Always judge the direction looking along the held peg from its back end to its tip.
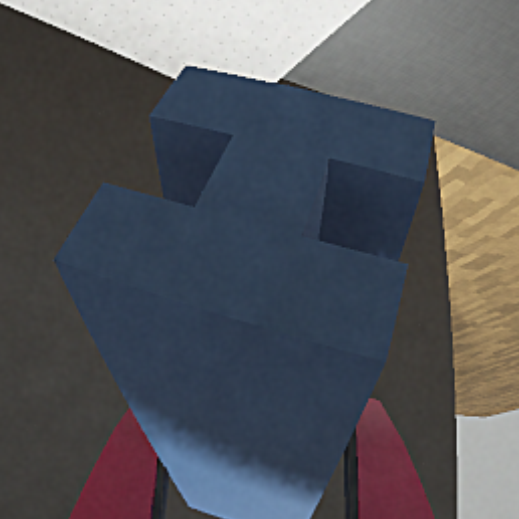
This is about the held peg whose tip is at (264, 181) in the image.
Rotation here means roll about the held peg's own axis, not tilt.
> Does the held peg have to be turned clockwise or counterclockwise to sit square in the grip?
Clockwise
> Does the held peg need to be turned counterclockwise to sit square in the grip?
No
